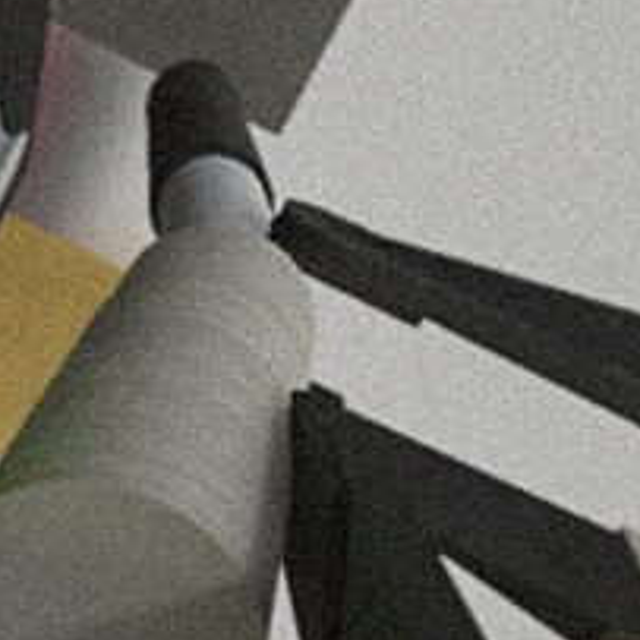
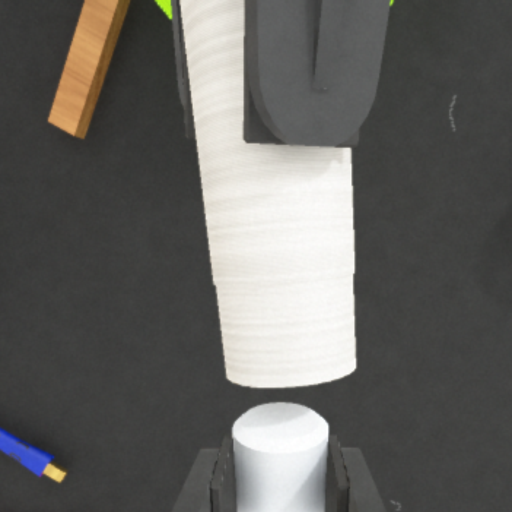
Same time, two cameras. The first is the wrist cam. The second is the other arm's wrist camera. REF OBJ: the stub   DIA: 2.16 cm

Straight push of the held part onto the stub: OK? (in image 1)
Not yet. Swing the held part's rear end 11° to the right and 2° away from the viewer, pivoting on its leading end. Move the held part 2.8 mm to the right and 4.9 mm away from the viewer. Then push it straight on.
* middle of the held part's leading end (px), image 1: (214,321)
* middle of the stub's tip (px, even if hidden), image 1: (234,324)
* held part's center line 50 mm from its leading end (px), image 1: (148,491)
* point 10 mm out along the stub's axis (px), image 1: (240,350)
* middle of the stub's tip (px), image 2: (280,420)
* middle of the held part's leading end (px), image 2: (291,371)
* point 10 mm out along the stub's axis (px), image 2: (280,378)
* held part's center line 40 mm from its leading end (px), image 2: (275,172)
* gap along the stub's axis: 9.6 mm
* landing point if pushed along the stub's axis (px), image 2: (290,409)
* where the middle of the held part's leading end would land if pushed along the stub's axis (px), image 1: (210,298)
